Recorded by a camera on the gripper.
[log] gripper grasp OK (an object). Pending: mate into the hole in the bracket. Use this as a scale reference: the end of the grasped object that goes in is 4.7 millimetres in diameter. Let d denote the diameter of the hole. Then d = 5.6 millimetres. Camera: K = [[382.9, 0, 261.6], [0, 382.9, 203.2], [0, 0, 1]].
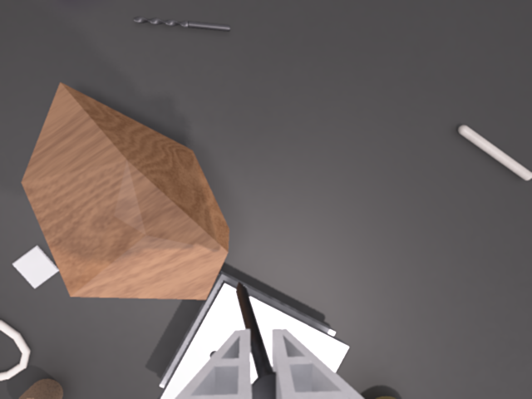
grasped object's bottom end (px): [238, 282]
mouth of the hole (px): [214, 355]
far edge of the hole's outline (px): [215, 360]
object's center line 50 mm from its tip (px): [263, 368]
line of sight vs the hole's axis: 26°
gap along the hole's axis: 42.9 mm
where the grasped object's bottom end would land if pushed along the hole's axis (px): [229, 259]
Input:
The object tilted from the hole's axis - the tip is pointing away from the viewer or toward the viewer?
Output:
toward
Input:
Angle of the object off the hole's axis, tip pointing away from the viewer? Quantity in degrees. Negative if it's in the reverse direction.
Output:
-12
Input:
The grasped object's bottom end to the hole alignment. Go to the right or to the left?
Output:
left
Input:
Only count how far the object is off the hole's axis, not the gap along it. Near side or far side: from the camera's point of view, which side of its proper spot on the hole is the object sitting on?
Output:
Near side
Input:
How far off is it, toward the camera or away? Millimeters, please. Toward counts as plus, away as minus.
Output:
+47.0 mm
